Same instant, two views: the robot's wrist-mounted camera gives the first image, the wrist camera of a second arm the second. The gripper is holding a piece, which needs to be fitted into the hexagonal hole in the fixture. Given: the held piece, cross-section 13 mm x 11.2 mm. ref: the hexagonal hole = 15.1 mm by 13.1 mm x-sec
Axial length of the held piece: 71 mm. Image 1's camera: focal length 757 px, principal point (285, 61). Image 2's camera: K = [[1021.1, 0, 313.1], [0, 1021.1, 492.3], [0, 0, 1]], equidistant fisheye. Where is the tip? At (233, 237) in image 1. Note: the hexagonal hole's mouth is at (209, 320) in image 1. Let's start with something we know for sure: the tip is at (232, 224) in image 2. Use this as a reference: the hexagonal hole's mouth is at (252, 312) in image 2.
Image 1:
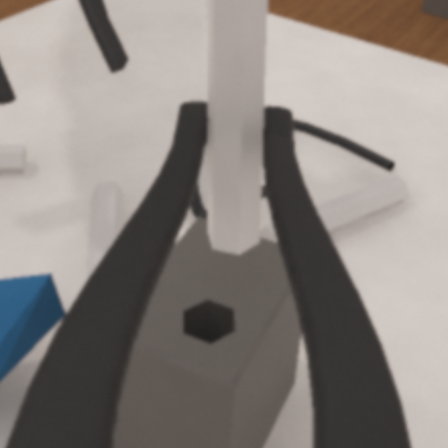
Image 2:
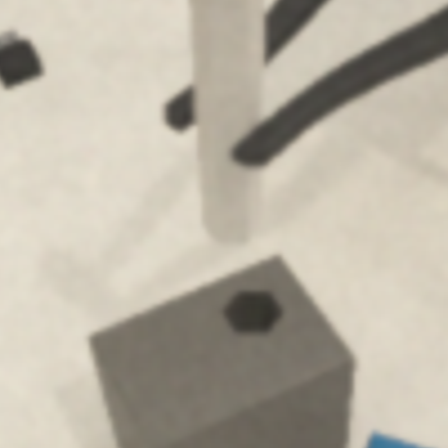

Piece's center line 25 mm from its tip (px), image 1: (234, 148)
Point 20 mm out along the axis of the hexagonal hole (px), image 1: (212, 260)
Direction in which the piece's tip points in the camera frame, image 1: [-0.04, 0.90, 0.43]
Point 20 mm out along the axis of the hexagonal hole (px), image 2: (250, 256)
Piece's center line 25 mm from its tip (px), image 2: (229, 143)
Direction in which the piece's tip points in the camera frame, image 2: [-0.04, 0.44, 0.90]
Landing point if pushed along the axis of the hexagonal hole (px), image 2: (237, 302)
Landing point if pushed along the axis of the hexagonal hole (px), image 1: (227, 321)
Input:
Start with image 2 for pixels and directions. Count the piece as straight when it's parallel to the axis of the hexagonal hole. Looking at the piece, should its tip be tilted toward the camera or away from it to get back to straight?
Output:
toward
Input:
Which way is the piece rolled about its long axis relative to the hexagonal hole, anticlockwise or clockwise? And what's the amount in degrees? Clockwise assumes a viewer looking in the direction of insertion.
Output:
Anticlockwise, 7°
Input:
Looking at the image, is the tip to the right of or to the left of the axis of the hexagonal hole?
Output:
Left
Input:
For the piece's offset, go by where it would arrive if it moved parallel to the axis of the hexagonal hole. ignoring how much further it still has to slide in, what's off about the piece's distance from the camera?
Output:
it's too far
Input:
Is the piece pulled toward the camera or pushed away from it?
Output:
pushed
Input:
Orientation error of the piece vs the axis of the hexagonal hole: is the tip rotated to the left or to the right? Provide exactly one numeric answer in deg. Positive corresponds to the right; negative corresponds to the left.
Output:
-1
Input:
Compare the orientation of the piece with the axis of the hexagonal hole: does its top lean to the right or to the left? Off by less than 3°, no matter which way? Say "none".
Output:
none
